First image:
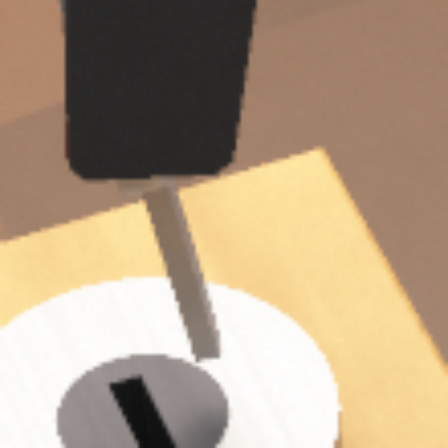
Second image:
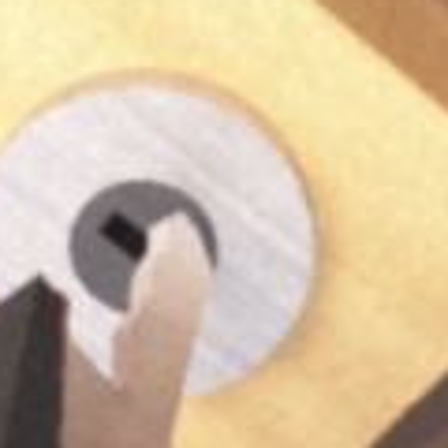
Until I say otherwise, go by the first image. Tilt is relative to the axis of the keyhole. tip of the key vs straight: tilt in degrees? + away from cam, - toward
+4.0°

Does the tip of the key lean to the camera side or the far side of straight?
It leans to the far side, by 4.0°.

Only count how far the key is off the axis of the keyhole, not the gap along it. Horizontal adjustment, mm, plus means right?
-5.9 mm

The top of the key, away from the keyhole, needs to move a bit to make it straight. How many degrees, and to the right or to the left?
8.0° to the right

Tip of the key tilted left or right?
Right

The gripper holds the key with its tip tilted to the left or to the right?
The tip is tilted to the right.

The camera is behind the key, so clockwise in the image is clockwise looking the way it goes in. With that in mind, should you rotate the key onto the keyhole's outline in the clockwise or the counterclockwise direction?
Rotate it in the counterclockwise direction.

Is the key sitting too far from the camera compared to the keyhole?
Yes

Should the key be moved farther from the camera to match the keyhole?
No
